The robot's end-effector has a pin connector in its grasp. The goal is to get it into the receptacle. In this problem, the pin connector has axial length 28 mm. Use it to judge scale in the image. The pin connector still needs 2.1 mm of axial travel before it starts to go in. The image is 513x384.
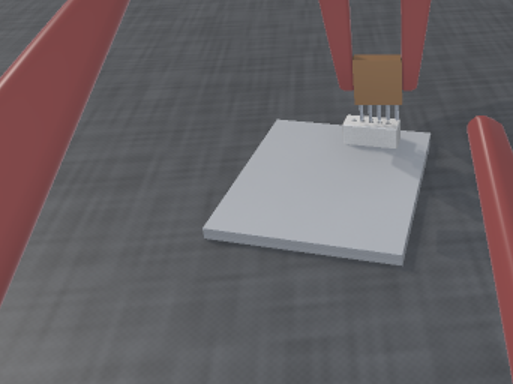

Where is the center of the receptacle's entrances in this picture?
[371, 121]

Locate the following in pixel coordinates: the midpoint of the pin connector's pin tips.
[379, 119]

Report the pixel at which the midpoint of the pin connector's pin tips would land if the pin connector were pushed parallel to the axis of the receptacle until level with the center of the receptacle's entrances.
[379, 124]
